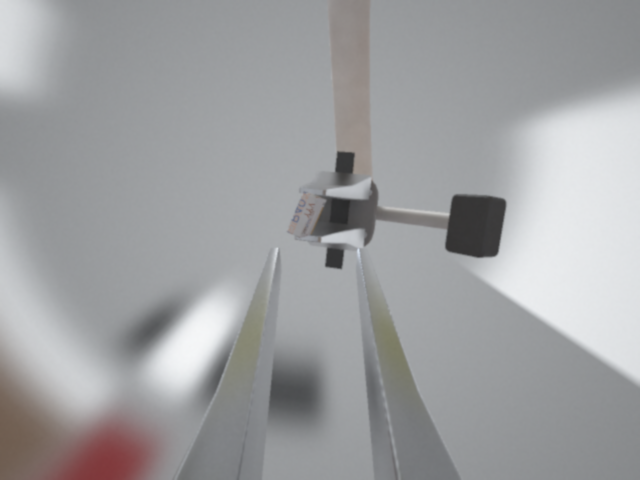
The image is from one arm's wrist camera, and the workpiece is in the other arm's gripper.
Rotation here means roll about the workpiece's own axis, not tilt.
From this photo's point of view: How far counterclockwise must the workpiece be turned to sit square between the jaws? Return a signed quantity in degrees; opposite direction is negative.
18
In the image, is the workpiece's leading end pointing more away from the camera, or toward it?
toward
